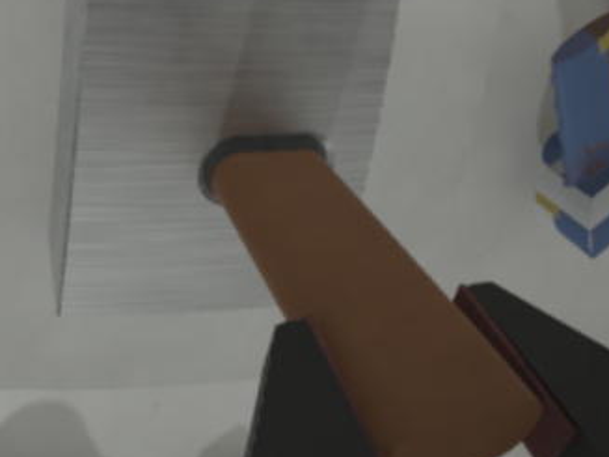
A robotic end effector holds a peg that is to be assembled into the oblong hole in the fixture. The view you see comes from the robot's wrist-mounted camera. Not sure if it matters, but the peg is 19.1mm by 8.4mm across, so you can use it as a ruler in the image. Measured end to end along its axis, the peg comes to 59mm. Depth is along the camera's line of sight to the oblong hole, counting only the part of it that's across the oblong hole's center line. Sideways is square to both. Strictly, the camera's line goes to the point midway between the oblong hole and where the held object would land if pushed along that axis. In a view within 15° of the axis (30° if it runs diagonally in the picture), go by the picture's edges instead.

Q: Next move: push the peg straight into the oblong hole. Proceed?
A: Yes. It's lined up and straight, so guide it straight in.

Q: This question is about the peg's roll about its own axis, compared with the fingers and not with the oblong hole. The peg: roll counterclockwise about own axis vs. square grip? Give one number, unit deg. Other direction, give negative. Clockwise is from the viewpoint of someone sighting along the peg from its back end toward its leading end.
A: -2

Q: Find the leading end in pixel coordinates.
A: (269, 175)

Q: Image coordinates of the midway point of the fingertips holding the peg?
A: (381, 320)

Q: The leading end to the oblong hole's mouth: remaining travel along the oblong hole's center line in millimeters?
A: 2.3 mm

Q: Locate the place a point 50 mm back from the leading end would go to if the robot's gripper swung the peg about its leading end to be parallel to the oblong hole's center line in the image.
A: (423, 391)

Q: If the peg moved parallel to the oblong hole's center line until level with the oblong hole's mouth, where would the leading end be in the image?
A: (264, 169)

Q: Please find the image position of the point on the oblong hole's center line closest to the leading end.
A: (273, 176)

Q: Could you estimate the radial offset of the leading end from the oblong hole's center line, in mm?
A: 0.6 mm
